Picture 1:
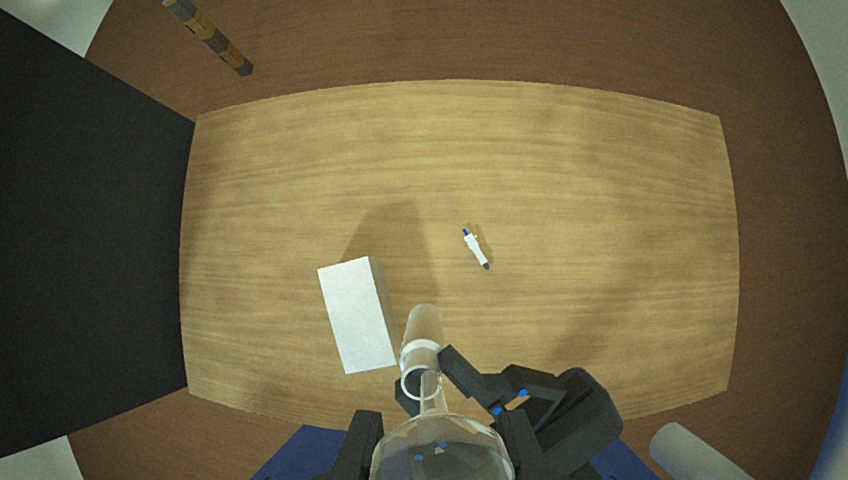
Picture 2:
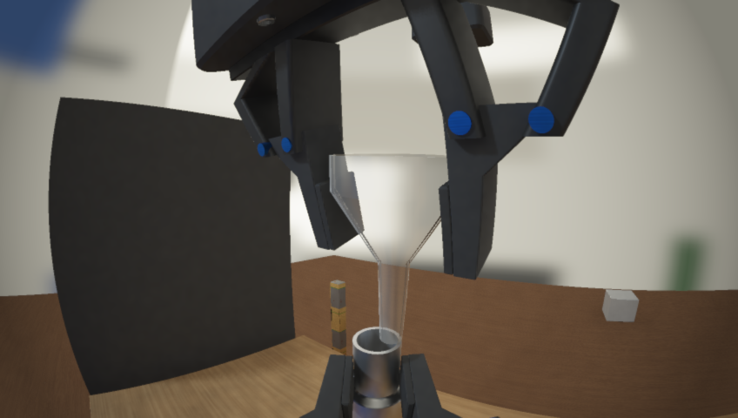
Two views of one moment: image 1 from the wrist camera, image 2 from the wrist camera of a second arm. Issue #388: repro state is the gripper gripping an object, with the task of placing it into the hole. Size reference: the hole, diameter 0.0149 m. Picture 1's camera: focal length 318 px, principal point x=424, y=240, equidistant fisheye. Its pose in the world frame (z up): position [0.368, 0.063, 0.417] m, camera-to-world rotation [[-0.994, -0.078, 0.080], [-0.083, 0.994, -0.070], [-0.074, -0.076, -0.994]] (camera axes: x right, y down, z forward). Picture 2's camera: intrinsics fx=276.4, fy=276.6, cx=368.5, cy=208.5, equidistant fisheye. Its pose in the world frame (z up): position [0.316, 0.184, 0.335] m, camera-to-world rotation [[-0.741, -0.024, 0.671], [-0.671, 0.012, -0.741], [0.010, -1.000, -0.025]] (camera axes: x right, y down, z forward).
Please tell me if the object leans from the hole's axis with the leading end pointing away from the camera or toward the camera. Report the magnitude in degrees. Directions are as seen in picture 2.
away, 5°
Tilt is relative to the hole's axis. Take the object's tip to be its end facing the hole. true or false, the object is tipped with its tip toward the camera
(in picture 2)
false
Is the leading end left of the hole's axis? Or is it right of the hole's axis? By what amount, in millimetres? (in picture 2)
right, 5 mm
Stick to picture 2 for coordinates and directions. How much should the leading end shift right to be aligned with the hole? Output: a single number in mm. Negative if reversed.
-5
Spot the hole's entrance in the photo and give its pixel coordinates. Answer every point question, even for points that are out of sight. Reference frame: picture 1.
x=421, y=383
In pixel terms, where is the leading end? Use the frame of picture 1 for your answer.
x=430, y=377
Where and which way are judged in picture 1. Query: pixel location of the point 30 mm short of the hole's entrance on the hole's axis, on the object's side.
x=419, y=420
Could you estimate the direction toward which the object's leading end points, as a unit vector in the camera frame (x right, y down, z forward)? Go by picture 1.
[-0.03, -0.08, 1.00]
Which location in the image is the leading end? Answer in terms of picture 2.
x=391, y=337
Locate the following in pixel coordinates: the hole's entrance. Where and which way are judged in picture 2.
x=377, y=339
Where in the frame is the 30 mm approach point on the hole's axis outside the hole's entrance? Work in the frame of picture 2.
x=377, y=262
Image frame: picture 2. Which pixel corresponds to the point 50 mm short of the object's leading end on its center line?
x=395, y=198
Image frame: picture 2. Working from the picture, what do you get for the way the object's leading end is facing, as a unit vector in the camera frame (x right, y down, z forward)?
[0.00, 0.98, 0.22]
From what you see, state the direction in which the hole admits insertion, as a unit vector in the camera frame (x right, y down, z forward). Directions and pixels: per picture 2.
[0.00, 0.99, 0.13]
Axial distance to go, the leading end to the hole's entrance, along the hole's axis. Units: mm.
1 mm
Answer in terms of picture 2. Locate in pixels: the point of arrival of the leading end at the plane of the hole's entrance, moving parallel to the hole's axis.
x=390, y=339
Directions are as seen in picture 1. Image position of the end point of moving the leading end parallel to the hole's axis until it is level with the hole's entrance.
x=430, y=377
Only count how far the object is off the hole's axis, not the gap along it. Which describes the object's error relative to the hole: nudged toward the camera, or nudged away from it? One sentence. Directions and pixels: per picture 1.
It's nudged toward the camera.
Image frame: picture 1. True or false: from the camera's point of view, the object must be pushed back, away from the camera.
True
